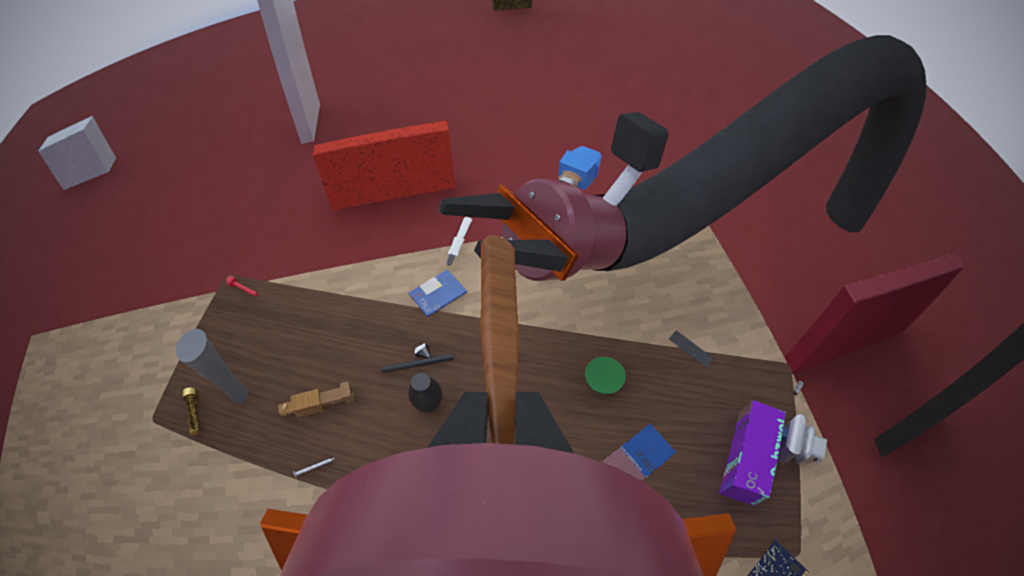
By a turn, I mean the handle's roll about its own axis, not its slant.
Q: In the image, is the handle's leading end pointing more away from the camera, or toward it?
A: Away
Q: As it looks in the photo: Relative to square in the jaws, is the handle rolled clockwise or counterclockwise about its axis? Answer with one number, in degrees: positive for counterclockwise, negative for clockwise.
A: -29
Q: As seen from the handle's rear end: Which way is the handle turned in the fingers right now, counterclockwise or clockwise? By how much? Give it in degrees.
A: Clockwise, 29°
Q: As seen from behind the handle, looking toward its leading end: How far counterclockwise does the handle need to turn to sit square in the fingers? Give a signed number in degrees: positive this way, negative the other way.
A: +29
